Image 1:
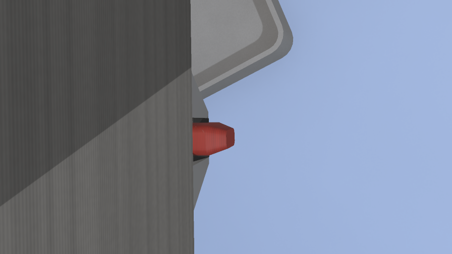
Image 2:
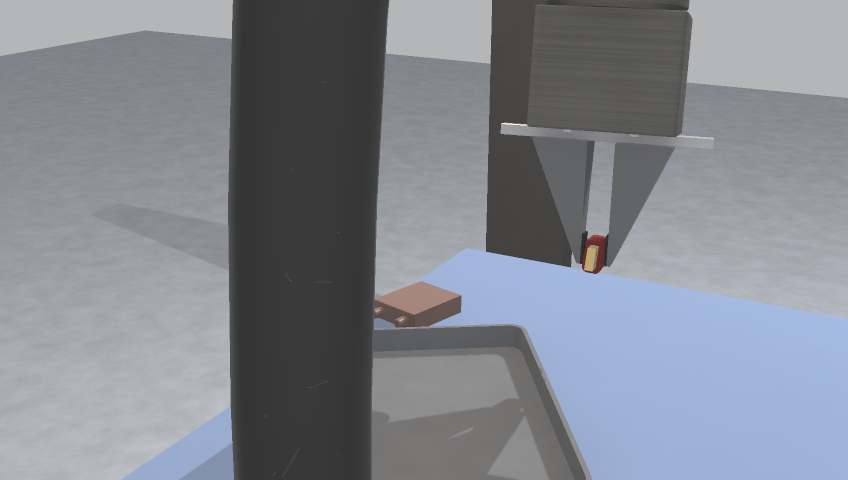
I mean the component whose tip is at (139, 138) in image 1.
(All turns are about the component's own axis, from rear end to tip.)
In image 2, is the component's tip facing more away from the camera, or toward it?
Toward
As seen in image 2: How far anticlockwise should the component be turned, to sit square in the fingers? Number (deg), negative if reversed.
4
